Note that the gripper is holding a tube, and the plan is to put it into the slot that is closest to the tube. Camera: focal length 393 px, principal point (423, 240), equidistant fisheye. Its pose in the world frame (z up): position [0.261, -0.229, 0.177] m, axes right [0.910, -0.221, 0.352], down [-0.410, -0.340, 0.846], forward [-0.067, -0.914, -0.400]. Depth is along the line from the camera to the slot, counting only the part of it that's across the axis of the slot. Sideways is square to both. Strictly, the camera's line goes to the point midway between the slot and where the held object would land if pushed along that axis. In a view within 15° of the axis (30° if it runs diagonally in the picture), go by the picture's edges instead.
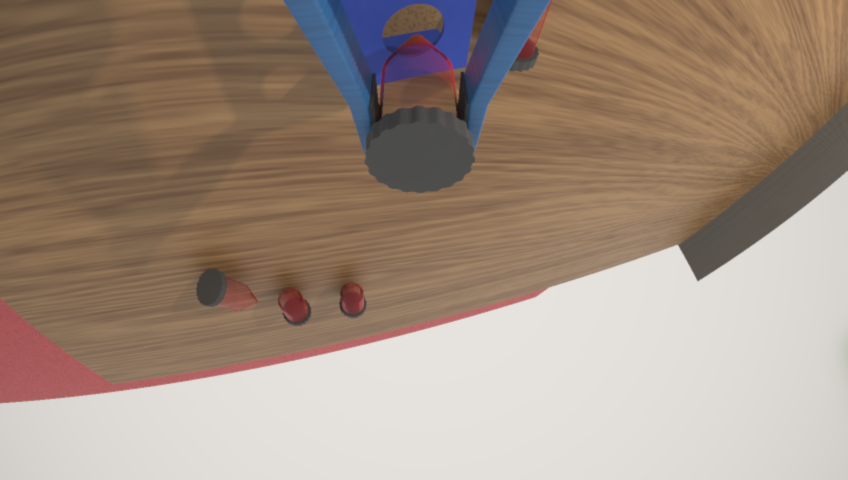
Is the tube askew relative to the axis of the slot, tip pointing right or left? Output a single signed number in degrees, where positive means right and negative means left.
16
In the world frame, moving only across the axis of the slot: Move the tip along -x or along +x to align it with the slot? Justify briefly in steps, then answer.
Move right ≈ 1.3 mm, along [0.98, 0.20, 0.00]
Move farther from the camera ≈ -2.6 mm, along [0.20, -0.98, 0.00]
x: 1.3 × 0.98 + -2.6 × 0.2 = 0.8 mm
=> +x
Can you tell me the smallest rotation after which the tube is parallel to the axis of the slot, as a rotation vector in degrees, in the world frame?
[8, 18, 0]
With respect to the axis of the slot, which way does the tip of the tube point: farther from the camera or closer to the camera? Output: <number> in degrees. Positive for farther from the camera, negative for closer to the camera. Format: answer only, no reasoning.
11
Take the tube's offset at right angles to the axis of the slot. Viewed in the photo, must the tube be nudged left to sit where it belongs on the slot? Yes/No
No
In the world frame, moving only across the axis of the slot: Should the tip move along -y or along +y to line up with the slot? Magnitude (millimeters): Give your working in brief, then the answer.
Move right ≈ 1.3 mm, along [0.98, 0.20, 0.00]
Move farther from the camera ≈ -2.6 mm, along [0.20, -0.98, 0.00]
y: 1.3 × 0.2 + -2.6 × -0.98 = 2.8 mm
=> 2.8 mm +y
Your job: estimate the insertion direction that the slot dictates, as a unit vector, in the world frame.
[0.00, 0.00, -1.00]
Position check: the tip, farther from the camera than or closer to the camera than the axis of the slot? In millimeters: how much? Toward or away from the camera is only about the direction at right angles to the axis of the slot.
2.6 mm farther
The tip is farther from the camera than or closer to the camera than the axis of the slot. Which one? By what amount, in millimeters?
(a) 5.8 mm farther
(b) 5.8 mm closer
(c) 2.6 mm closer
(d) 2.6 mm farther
d
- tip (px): (416, 41)
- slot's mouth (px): (414, 31)
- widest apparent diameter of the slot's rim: 65 px
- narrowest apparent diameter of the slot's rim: 50 px
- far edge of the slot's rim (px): (427, 51)
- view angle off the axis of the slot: 39 degrees
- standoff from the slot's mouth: 3.5 mm
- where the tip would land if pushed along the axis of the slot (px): (414, 36)
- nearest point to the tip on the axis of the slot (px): (416, 35)
